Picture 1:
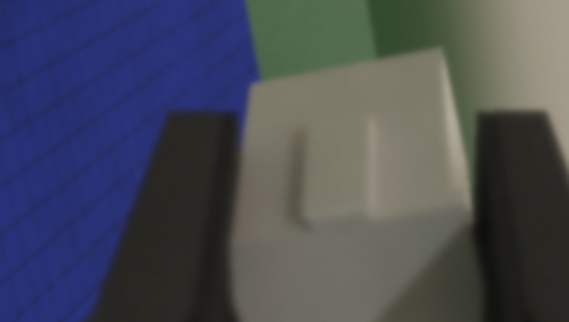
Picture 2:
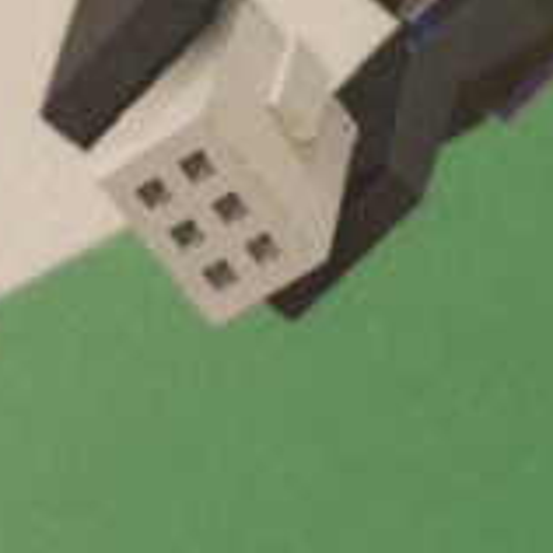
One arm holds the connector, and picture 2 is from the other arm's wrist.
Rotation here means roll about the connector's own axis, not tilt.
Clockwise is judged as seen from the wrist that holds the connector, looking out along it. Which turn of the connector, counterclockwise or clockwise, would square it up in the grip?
Clockwise
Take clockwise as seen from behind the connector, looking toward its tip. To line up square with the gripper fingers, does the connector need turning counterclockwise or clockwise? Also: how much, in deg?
12 degrees clockwise
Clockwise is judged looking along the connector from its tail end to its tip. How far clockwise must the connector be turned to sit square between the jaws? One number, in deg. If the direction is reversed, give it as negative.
+12
